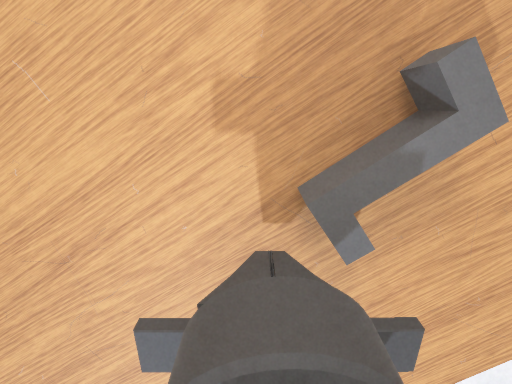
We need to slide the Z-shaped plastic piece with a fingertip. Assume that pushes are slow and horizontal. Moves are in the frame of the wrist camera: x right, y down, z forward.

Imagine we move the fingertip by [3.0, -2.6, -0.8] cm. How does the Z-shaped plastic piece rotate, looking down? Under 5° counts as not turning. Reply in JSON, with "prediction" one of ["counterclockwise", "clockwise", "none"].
{"prediction": "none"}
